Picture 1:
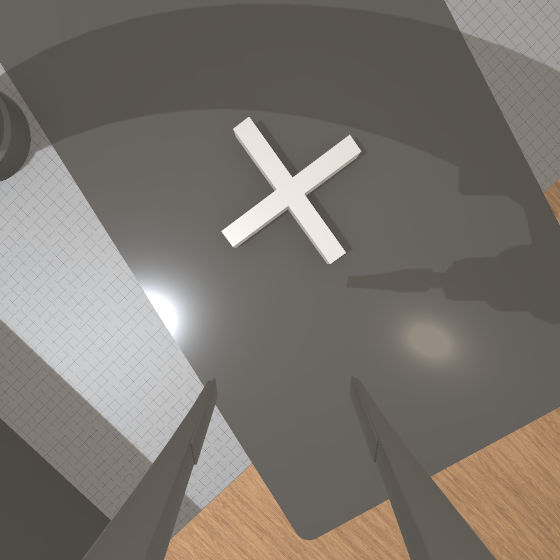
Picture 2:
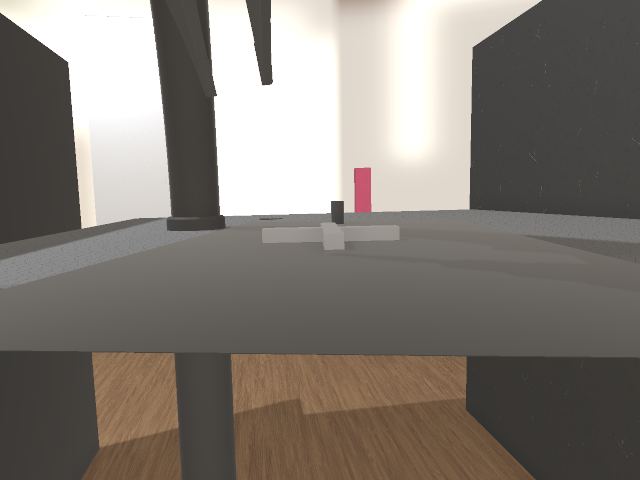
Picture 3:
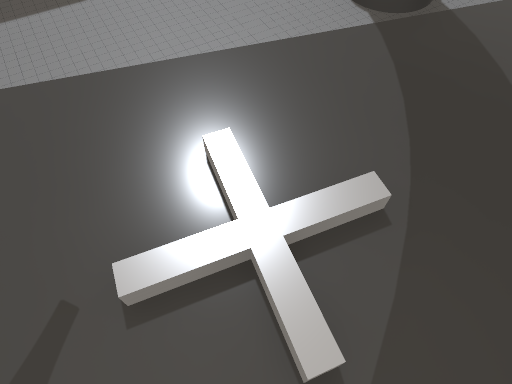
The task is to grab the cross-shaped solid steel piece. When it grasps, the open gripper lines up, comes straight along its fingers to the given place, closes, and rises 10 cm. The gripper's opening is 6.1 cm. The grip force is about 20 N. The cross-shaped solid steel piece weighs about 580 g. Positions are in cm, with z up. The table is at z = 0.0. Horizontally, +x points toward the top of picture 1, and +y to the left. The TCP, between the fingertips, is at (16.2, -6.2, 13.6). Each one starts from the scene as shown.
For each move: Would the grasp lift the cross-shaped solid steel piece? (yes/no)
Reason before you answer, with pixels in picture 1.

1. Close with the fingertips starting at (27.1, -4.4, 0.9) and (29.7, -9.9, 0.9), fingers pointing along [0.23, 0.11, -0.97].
Open fingertips: (264, 208) and (322, 179)
Their height above the table: 0.9 cm
Way in: a finger hits the cross-shaped solid steel piece at (266, 214).
Answer: no

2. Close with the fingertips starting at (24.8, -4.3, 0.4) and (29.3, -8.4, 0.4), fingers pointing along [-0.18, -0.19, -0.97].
Open fingertips: (262, 232) and (305, 185)
Their height above the table: 0.4 cm
Way in: a finger hits the cross-shaped solid steel piece at (301, 175).
Answer: no
